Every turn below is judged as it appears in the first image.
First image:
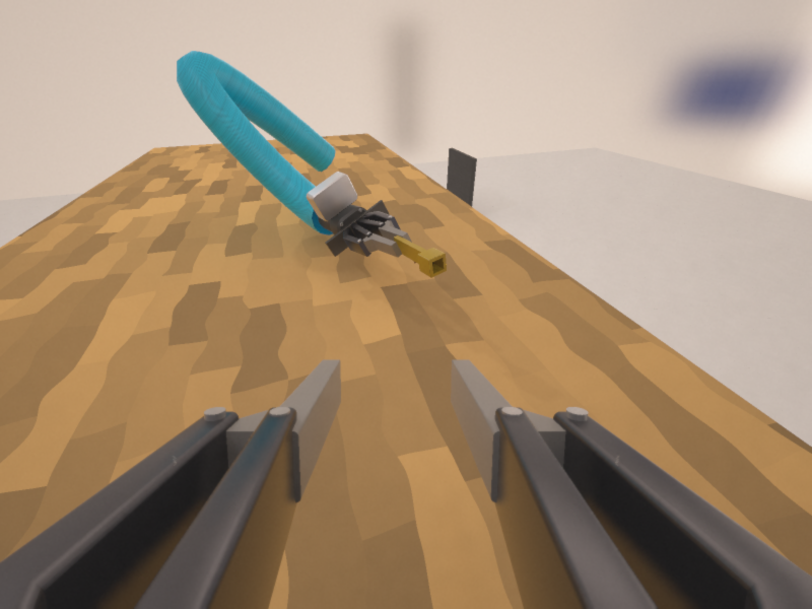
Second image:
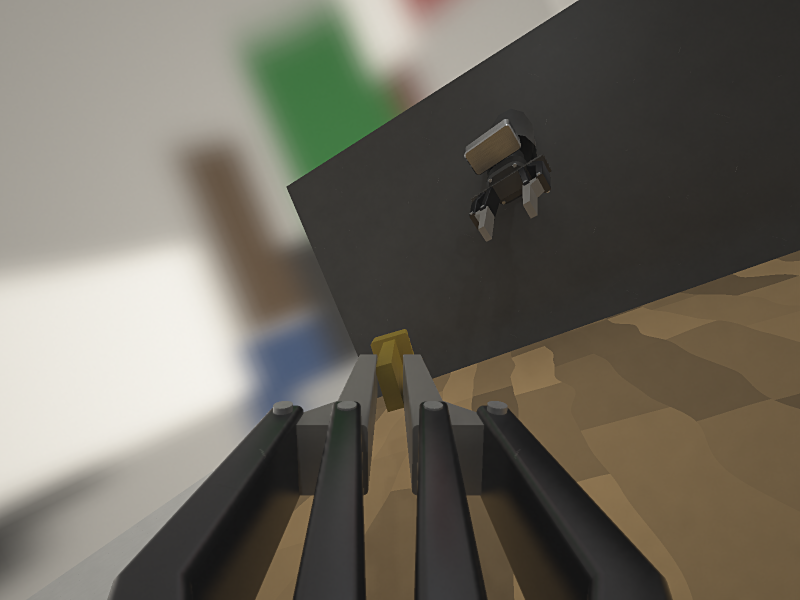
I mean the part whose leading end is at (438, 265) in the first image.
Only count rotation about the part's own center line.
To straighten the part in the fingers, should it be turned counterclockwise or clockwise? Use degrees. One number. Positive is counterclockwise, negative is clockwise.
+16.6
